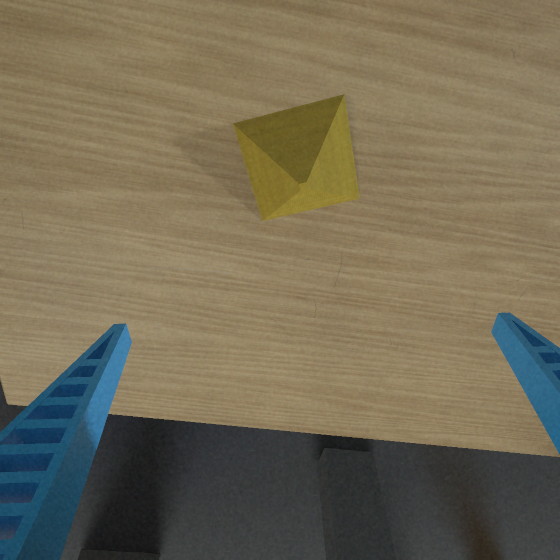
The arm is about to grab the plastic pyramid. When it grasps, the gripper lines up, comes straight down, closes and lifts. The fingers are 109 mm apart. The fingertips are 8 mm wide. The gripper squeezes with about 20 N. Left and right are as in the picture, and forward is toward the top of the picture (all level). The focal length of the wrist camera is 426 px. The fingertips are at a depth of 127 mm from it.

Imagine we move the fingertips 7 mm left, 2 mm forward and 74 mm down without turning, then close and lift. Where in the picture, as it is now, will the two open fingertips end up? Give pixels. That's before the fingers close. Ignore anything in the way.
(157, 214) and (406, 208)

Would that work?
No

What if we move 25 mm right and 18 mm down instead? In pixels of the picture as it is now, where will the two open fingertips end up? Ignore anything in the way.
(219, 294) and (545, 285)

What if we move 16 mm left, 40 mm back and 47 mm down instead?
(140, 327) and (387, 320)

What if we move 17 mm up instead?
(112, 376) and (521, 364)

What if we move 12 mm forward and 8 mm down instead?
(128, 283) and (494, 273)

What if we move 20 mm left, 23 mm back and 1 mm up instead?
(79, 388) and (413, 379)

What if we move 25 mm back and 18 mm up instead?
(130, 435) and (495, 424)
